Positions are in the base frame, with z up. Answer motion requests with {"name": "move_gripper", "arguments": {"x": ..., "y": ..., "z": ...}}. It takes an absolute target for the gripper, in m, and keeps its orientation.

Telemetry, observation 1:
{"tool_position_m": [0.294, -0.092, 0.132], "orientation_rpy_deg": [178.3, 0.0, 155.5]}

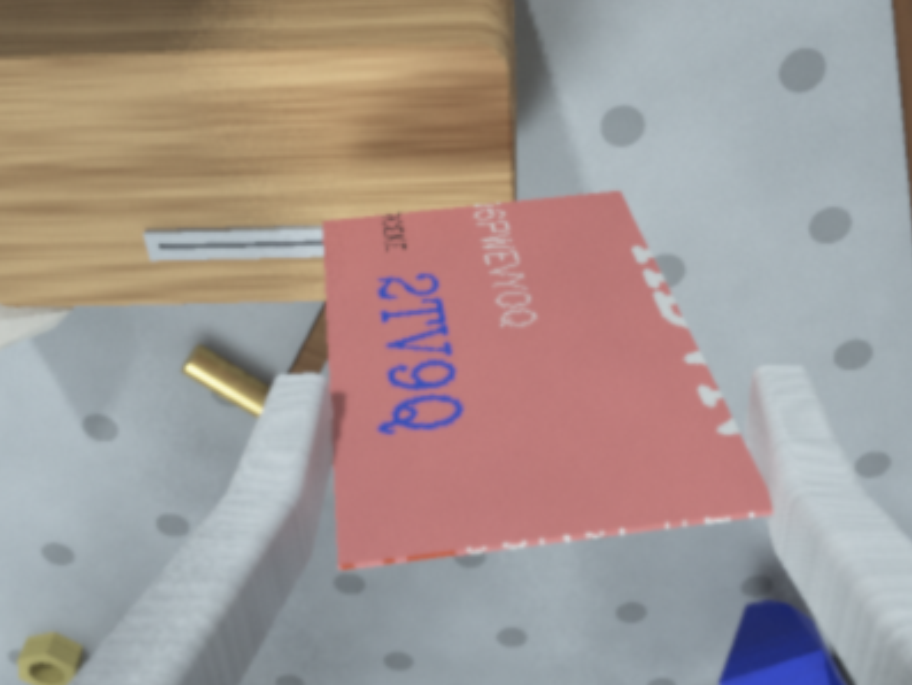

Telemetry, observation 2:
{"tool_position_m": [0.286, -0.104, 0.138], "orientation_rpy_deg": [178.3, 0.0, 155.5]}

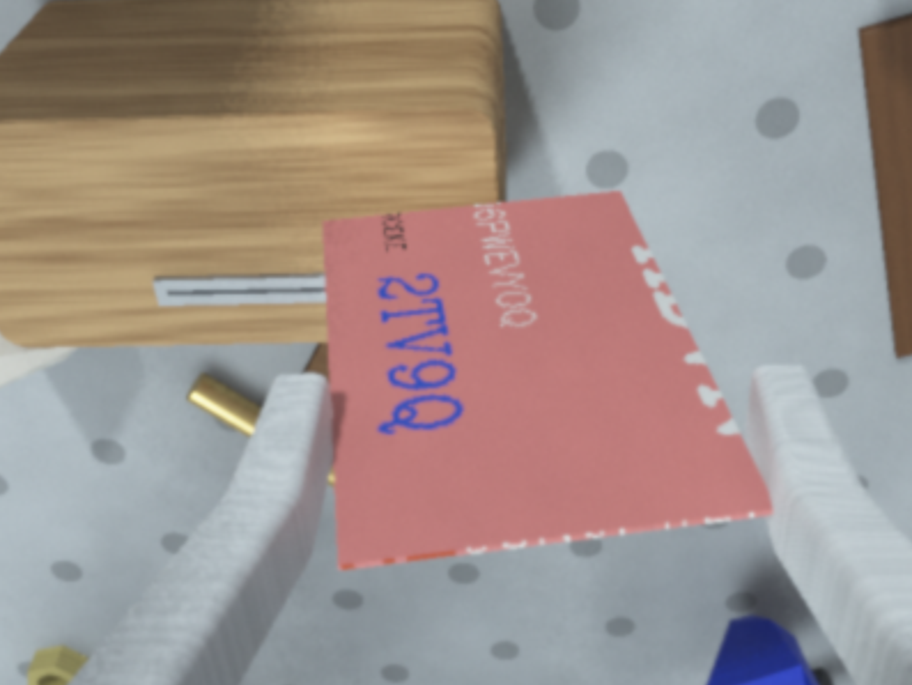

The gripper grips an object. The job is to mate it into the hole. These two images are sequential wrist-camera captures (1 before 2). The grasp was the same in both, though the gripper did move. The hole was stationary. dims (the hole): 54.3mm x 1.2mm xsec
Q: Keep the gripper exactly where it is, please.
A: {"name": "move_gripper", "arguments": {"x": 0.286, "y": -0.104, "z": 0.138}}

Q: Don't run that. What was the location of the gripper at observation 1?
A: [0.294, -0.092, 0.132]
